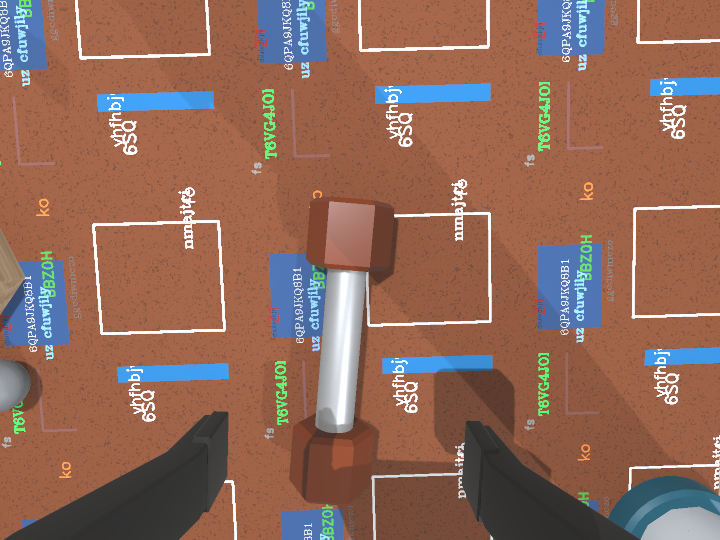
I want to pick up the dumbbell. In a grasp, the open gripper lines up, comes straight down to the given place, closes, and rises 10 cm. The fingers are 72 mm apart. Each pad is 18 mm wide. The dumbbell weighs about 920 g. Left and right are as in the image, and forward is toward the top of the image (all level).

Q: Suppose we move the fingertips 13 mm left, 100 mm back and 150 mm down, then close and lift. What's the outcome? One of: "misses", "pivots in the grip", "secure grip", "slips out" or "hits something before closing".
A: pivots in the grip

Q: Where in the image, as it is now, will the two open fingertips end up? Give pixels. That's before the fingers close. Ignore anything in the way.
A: (275, 487) and (386, 491)
